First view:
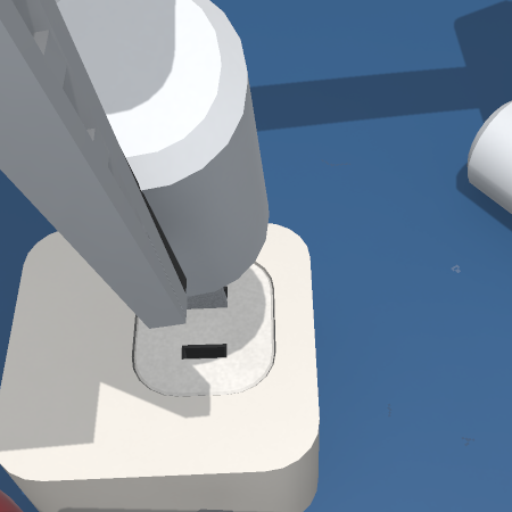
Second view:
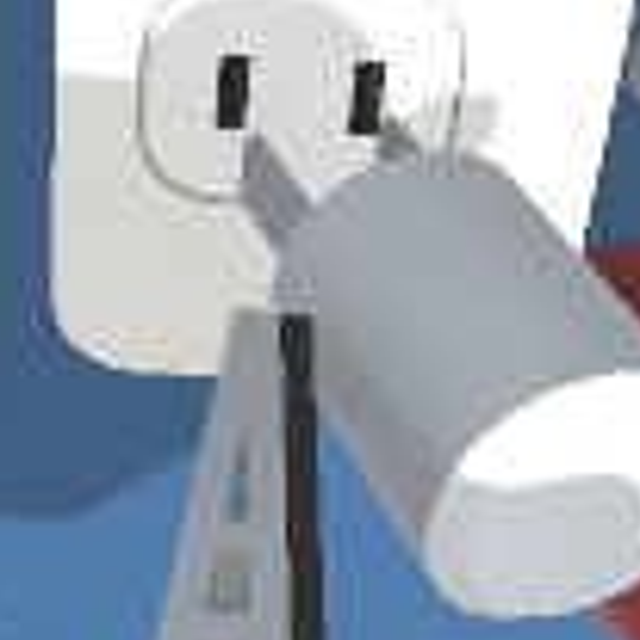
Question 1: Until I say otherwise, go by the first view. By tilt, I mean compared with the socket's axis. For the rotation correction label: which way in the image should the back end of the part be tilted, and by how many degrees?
Right, 5°
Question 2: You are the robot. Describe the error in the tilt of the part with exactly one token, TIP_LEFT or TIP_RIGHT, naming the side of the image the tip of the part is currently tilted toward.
TIP_RIGHT
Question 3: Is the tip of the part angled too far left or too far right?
Too far right
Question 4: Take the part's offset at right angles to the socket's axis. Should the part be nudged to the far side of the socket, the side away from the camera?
Yes
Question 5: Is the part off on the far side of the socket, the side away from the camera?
No
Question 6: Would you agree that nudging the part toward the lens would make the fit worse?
Yes
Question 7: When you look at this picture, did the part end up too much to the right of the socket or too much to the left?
right
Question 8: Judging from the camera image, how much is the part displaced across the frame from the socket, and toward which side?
1.9 mm toward the right
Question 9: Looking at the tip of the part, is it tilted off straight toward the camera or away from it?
Away
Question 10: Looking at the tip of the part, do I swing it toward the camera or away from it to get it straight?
Toward
